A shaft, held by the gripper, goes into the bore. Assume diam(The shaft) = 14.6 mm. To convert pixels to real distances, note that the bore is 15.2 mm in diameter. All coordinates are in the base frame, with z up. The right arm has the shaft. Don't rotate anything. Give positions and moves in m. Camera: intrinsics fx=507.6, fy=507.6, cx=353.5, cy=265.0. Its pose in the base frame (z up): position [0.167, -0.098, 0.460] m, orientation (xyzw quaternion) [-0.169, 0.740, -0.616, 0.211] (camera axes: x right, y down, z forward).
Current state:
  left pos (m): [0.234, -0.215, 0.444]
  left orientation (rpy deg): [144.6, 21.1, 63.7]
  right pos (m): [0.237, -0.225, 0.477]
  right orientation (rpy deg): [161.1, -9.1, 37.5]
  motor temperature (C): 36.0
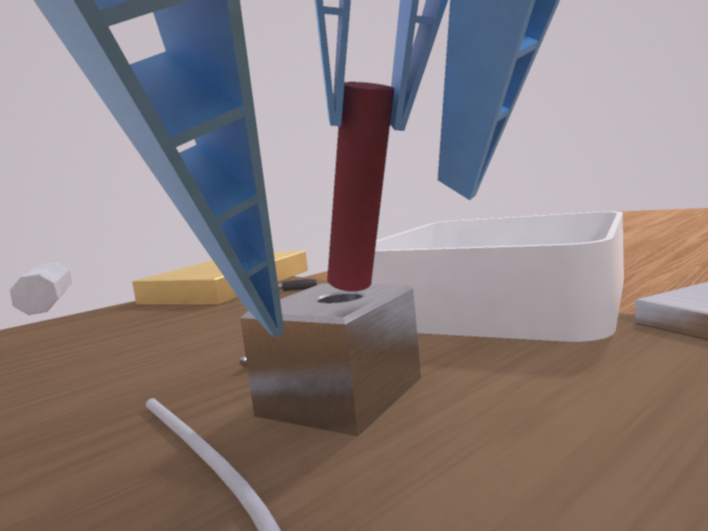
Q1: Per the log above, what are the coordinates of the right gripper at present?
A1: [0.237, -0.225, 0.477]
